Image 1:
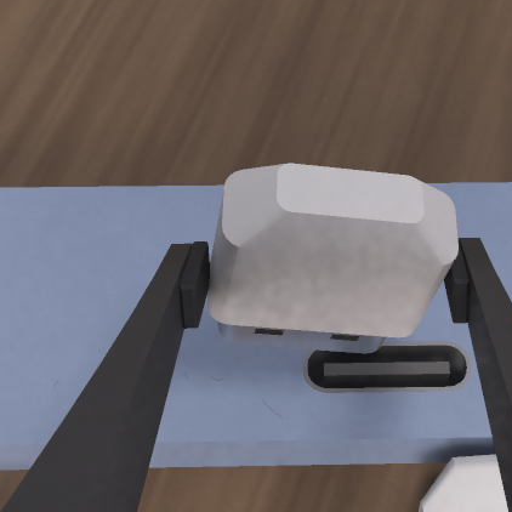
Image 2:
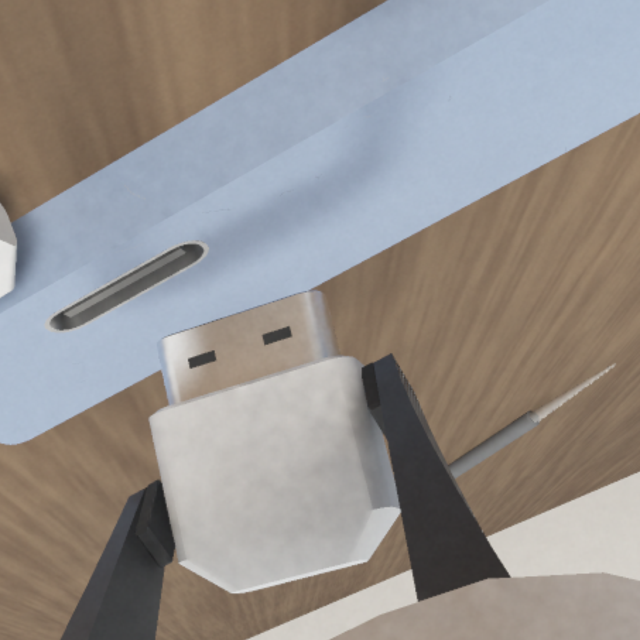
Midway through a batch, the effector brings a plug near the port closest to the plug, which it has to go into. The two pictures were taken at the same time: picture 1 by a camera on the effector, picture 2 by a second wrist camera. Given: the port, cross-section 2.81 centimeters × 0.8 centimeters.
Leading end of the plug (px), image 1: (301, 328)
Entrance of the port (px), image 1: (387, 366)
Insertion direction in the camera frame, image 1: [-0.01, 0.53, 0.85]
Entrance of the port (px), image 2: (126, 287)
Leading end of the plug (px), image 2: (239, 319)
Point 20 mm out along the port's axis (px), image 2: (170, 397)
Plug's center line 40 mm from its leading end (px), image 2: (299, 575)
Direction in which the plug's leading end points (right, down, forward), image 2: [-0.23, -0.95, 0.22]
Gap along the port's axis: 14 mm
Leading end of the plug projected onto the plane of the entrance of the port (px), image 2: (207, 245)
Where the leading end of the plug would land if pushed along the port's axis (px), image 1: (303, 363)
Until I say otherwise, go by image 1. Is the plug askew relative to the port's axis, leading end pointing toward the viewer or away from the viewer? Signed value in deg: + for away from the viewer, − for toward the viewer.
-1
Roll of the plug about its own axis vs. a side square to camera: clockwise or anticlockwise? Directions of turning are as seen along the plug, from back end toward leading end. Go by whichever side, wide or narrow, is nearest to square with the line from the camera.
Anticlockwise
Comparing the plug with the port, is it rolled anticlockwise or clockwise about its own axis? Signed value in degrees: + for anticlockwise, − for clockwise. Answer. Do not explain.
-1
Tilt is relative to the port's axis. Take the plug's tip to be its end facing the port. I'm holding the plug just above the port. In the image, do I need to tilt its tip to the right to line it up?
Yes
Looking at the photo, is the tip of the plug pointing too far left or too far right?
It's pointing too far left.
